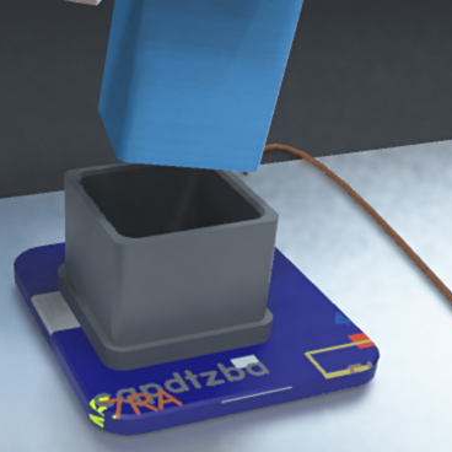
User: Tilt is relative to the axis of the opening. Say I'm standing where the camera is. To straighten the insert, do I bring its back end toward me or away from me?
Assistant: Toward

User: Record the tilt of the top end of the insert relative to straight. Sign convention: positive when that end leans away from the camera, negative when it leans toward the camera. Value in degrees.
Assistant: 2°

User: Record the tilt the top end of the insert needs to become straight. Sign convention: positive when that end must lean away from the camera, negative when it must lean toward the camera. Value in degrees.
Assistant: -2°

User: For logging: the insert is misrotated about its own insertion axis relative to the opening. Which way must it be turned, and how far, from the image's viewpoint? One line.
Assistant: counterclockwise 11 degrees

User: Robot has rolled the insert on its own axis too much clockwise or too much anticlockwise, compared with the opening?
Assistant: clockwise

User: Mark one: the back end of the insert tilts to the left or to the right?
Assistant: right

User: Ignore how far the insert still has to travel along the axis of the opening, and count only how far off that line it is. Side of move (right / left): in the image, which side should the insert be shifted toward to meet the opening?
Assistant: Left
